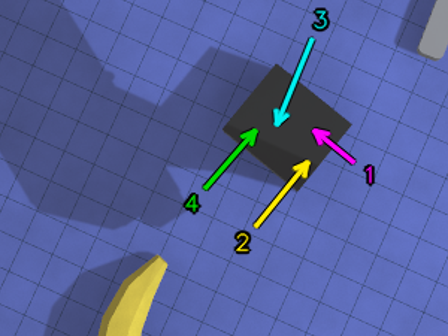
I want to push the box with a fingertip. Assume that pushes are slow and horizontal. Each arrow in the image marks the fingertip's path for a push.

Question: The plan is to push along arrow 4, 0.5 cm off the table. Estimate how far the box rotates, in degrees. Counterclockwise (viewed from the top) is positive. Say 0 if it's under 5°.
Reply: -21
